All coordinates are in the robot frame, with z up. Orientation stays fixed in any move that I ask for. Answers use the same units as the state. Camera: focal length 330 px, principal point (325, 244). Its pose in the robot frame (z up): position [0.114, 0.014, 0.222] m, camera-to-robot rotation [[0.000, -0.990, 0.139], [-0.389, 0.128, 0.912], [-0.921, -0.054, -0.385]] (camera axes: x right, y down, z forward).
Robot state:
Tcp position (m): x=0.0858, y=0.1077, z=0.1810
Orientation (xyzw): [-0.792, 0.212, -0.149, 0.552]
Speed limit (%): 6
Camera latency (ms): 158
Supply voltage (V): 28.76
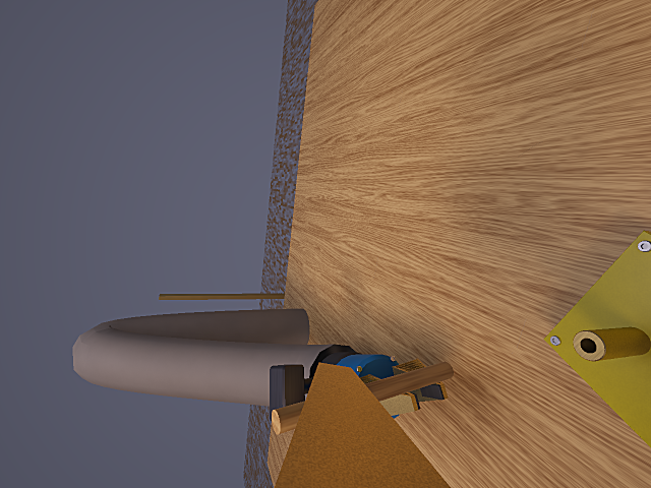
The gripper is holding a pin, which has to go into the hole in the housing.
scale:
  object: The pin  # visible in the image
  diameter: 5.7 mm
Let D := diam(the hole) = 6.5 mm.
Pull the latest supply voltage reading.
28.76 V
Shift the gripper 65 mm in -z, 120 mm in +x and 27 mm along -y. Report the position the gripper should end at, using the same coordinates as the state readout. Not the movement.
x=0.2058, y=0.0807, z=0.1160
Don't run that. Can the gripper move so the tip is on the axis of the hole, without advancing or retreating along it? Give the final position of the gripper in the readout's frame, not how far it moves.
x=0.0895, y=0.1057, z=0.1810
